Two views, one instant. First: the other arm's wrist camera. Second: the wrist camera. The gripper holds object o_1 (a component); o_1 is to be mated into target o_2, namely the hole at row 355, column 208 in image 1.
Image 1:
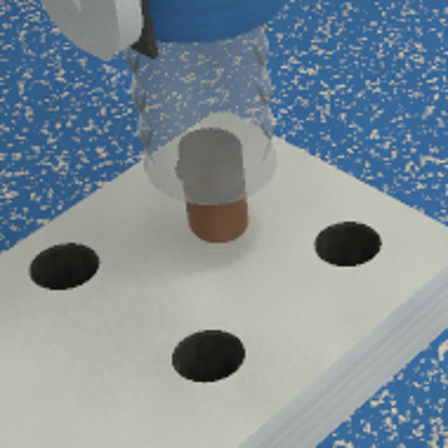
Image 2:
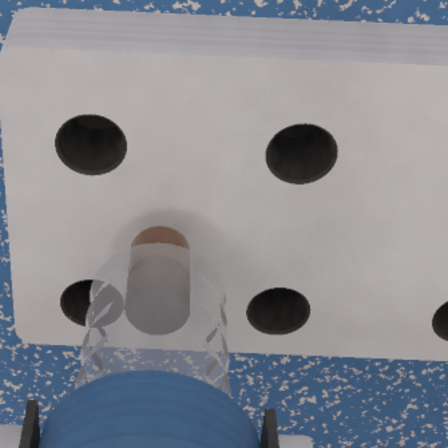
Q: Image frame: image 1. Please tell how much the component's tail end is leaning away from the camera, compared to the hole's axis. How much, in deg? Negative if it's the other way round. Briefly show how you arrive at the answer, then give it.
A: Tip at [219, 223]
50 mm back along its center line: [192, 8]
If it were straight, that would be at [174, 1]
The difference has a component of 8.7 px closer to the camera
At about 3.22 px/mm, that's 8.7 / 3.22 = 2.7 mm
Its tail end leans asin(2.7 / 50) = 3° that way, so its tip points farther from the camera
Answer: -3
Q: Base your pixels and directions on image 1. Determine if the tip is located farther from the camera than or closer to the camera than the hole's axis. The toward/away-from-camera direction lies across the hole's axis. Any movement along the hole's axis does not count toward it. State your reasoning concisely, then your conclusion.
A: Image 1: tip at [219, 223], hole at [208, 355]
Image 2: tip at [160, 250], hole at [301, 154]
Let g be the gap along the axis, d the offset away from image 1's camera, and s the offset to the right in image 1
s ≈ 7.4 mm
In image 1 it looks 25.9 mm out along the axis: 0.7 g + 0.71 d - 0.01 s = 25.9
In image 2 it looks -31.4 mm across the axis (right is positive): -0.8 d - 0.59 s = -31.4
Solving: g = 2.8 mm, d = 33.8 mm
Answer: Farther
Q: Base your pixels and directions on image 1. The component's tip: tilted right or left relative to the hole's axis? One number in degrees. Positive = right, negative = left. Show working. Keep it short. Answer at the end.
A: Tip at [219, 223]
50 mm back along its center line: [192, 8]
If it were straight, that would be at [174, 1]
The difference has a component of 15.8 px right
At about 5.84 px/mm, that's 15.8 / 5.84 = 2.7 mm
Its tail end leans asin(2.7 / 50) = 3° that way, so its tip points left
Answer: -3
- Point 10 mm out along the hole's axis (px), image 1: [199, 318]
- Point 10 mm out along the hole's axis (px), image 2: [307, 183]
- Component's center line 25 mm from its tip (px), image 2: [156, 328]
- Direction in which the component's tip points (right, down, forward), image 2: [0.03, -0.50, 0.87]
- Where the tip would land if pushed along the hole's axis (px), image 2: [160, 240]
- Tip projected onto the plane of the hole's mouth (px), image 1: [221, 235]
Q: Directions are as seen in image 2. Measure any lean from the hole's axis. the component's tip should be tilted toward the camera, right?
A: yes
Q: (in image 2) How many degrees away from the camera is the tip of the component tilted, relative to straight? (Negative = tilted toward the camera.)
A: 4°
